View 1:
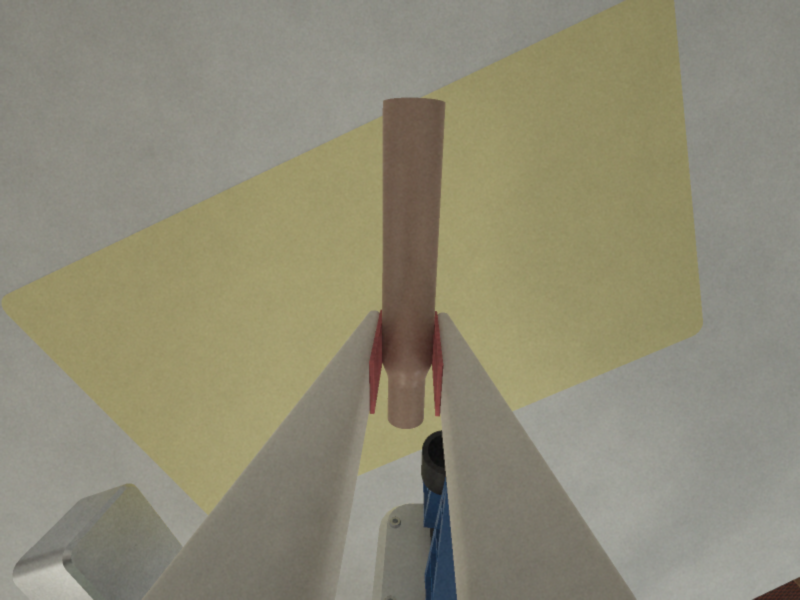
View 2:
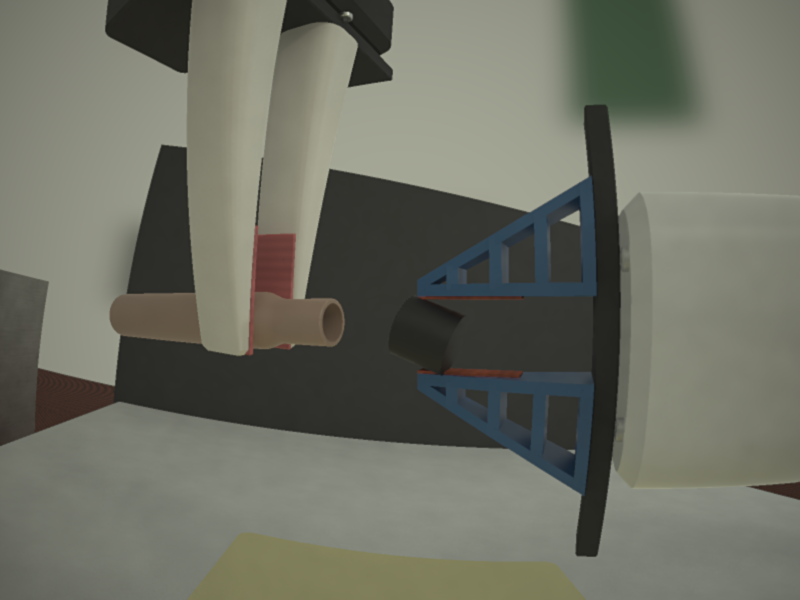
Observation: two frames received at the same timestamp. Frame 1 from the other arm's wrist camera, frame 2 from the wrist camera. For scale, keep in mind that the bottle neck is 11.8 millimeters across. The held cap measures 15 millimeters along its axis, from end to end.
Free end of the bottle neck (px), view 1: (405, 418)
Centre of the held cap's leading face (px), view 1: (446, 450)
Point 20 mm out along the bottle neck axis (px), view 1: (404, 468)
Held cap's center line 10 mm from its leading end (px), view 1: (444, 466)
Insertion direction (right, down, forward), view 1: [0.02, -0.94, -0.34]
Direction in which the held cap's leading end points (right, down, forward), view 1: [-0.01, -0.76, -0.64]
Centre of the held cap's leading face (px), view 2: (403, 324)
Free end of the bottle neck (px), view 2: (332, 322)
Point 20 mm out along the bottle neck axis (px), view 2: (408, 324)
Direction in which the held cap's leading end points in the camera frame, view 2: [-0.87, -0.35, 0.35]
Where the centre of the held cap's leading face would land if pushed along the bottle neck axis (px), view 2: (359, 323)
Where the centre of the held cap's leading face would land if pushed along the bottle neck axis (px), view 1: (448, 418)
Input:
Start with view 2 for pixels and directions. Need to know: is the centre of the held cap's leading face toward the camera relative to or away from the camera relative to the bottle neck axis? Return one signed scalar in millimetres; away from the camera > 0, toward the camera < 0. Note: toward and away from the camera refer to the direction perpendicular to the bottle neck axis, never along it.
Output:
14.0
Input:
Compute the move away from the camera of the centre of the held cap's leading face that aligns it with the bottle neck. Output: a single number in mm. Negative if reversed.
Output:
-14.0
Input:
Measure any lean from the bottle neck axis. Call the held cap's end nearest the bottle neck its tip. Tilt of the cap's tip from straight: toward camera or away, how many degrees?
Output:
Toward, 2°
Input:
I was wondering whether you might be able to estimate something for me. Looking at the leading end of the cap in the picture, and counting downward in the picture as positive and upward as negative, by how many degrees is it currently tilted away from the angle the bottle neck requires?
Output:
-20°
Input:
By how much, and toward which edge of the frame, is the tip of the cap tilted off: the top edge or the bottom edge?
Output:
20° toward the top edge
